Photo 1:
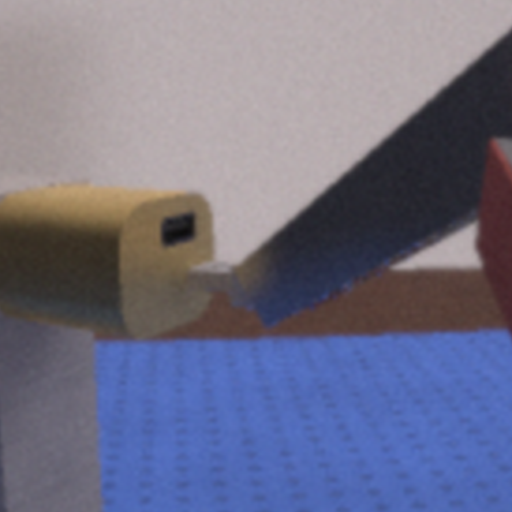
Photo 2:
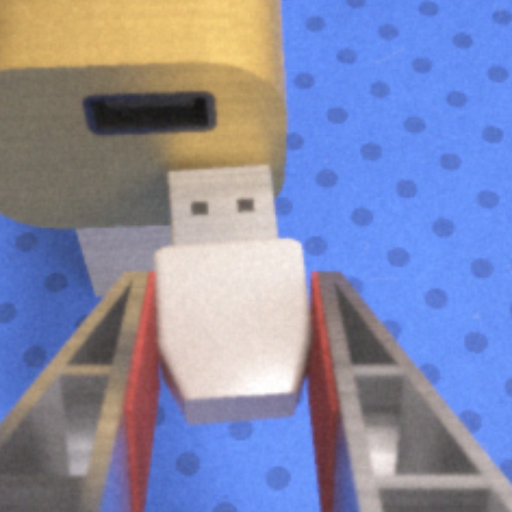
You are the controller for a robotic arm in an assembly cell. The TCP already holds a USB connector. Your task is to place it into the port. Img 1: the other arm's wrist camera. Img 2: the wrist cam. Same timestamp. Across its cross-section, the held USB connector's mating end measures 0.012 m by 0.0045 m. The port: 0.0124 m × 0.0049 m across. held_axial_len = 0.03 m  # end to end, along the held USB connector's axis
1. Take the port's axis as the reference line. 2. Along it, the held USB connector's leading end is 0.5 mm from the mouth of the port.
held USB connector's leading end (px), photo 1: [198, 274]
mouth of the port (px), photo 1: [179, 229]
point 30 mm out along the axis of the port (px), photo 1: [299, 239]
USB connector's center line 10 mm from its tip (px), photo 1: [237, 278]
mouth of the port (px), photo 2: [150, 113]
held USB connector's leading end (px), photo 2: [219, 178]
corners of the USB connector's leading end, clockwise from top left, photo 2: [167, 170], [269, 162], [268, 185], [170, 192]
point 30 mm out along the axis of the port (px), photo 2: [148, 362]
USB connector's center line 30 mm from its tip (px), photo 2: [240, 408]
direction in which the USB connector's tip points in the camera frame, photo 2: [-0.08, -0.90, 0.44]
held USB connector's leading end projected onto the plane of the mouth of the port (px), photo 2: [219, 174]
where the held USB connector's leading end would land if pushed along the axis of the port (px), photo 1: [196, 274]
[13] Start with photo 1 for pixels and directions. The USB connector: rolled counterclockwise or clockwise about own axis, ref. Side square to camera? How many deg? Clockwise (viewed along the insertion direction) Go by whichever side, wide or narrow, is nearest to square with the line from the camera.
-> Can't tell exactly from this view: somewhere between 8° clockwise and 23° counterclockwise. I'd look again from closer, or from another side.
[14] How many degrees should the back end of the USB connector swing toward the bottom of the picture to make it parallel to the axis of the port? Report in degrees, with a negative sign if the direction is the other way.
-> 1
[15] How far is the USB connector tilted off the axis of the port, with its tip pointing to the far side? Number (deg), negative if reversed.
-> -3
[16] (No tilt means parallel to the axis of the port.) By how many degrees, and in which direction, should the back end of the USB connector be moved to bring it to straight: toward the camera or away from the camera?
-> 3°, toward the camera
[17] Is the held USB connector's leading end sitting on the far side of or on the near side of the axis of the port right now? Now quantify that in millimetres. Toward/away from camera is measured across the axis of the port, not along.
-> far side, 9.3 mm
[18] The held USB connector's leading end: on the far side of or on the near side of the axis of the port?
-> far side
